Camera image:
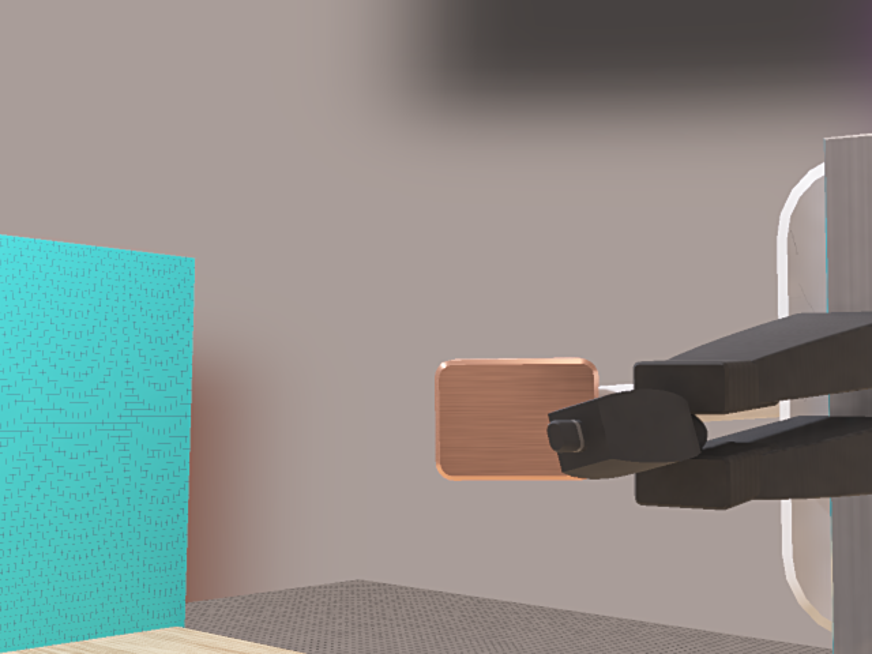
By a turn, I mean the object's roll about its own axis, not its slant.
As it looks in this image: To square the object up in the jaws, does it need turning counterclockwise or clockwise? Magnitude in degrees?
Clockwise, 16 degrees
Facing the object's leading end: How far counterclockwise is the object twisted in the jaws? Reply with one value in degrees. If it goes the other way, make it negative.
16
